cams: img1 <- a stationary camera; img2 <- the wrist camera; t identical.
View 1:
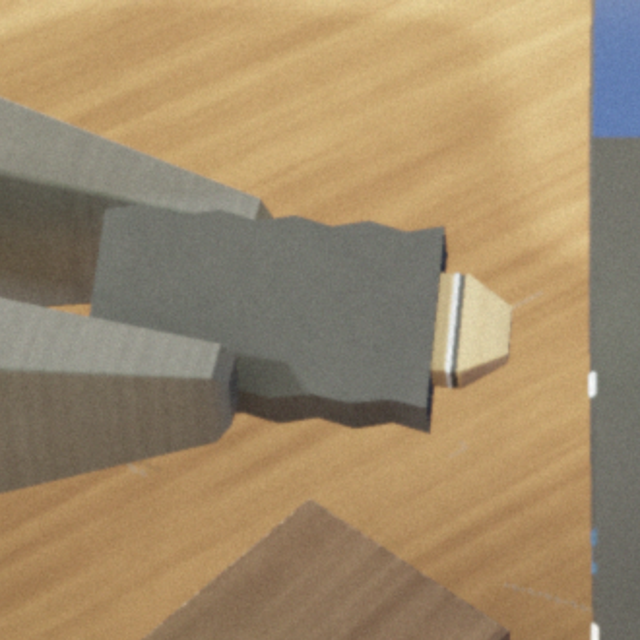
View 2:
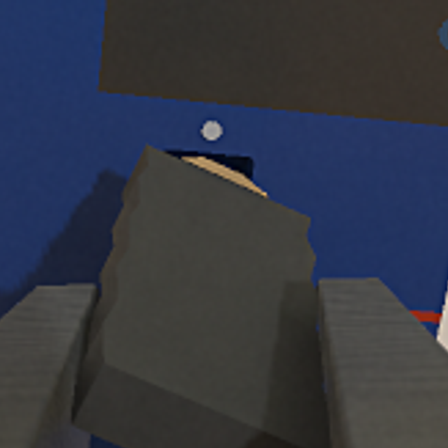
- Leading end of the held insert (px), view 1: x=510, y=334
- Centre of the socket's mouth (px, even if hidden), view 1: x=598, y=363
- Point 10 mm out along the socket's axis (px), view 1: x=482, y=364
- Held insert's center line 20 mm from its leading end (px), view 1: x=273, y=318
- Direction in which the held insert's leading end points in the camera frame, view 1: [0.99, 0.06, 0.08]
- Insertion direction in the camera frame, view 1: [1.00, -0.01, 0.08]
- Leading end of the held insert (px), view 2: x=218, y=173
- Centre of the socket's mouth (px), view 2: x=206, y=172
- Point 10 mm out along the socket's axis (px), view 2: x=206, y=226
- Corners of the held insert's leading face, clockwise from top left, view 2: x=201, y=156, x=243, y=175, x=235, y=190, x=193, y=171
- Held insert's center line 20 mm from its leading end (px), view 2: x=210, y=297
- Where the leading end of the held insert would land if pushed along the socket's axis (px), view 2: x=217, y=136
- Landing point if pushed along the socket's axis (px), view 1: x=597, y=334
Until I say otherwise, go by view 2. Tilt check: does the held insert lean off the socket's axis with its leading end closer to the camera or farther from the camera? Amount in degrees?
3° farther
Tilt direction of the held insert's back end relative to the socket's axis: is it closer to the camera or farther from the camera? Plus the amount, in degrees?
3° closer
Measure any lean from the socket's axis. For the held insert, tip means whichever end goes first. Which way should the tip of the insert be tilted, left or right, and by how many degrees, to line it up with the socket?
Left, 3 degrees
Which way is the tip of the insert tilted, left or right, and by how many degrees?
Right, 3 degrees
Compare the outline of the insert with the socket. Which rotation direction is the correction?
Counterclockwise
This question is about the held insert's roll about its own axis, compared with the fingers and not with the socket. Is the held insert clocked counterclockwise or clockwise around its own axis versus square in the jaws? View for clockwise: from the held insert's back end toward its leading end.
Clockwise
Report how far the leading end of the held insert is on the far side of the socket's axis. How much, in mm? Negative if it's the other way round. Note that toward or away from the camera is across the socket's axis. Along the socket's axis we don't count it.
-4.3
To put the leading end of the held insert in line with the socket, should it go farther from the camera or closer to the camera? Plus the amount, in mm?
4.3 mm farther
